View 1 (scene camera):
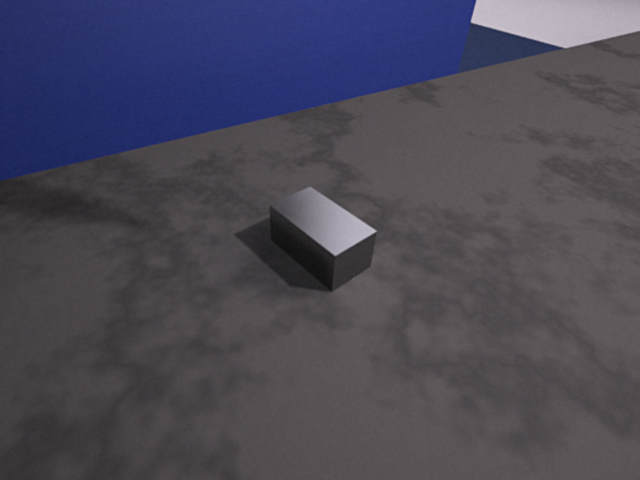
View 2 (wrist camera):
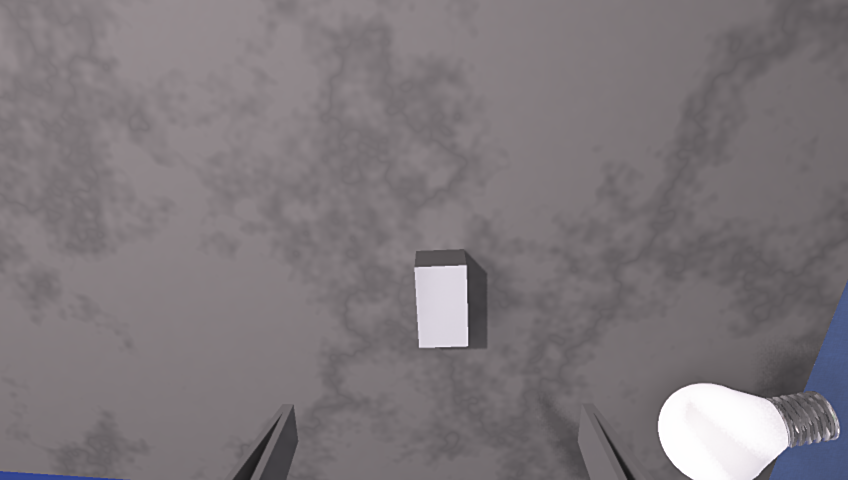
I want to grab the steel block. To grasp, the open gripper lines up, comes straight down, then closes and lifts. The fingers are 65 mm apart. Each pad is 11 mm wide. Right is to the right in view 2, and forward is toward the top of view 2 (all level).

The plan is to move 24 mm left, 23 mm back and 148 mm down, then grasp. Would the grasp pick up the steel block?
No

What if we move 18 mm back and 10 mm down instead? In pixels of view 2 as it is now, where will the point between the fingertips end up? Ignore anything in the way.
(436, 452)

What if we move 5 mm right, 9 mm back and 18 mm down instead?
(453, 404)
